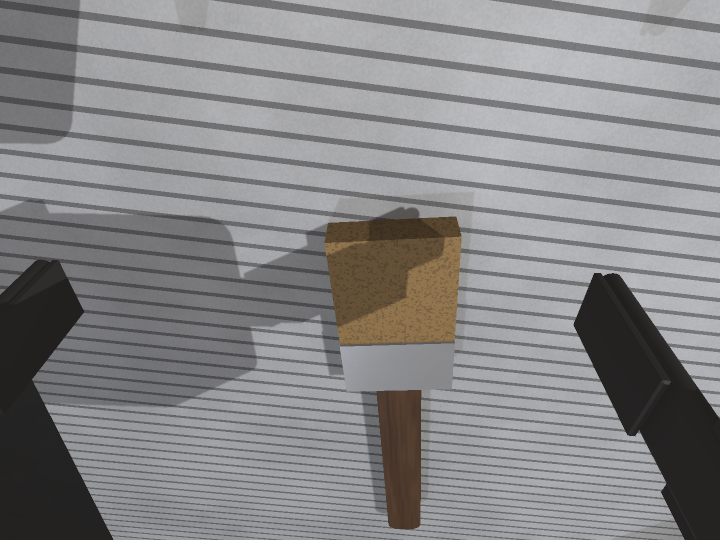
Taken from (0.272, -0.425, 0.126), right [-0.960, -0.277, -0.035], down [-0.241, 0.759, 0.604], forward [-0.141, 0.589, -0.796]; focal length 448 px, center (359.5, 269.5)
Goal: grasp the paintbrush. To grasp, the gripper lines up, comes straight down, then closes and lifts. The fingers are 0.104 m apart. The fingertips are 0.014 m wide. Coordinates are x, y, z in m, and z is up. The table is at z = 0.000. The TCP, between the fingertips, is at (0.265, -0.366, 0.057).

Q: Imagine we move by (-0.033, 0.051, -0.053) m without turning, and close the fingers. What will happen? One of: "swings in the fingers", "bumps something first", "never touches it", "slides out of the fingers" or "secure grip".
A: secure grip

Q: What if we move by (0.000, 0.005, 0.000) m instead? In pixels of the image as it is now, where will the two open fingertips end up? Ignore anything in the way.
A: (75, 304) and (568, 317)

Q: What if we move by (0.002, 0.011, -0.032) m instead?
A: (134, 239) and (512, 248)

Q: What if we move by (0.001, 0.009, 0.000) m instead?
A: (74, 314) and (556, 327)

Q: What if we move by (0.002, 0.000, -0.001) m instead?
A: (63, 282) and (572, 295)
